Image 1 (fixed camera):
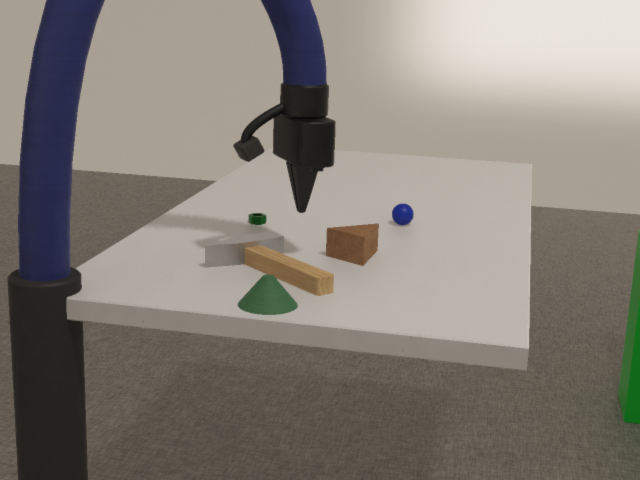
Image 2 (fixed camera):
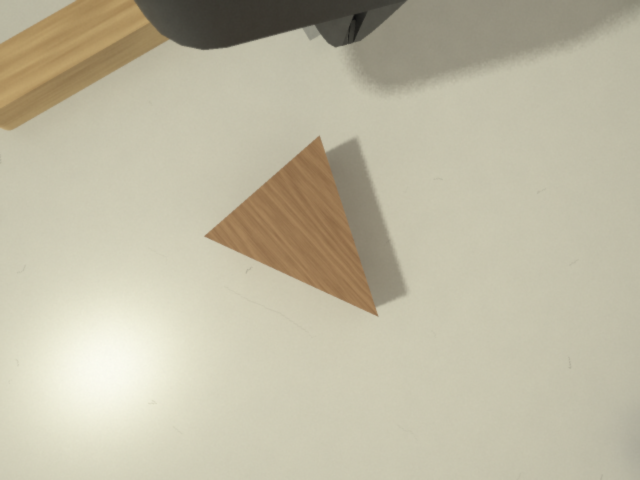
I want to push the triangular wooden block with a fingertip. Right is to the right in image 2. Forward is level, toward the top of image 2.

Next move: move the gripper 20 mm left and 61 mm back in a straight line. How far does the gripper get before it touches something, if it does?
All the way
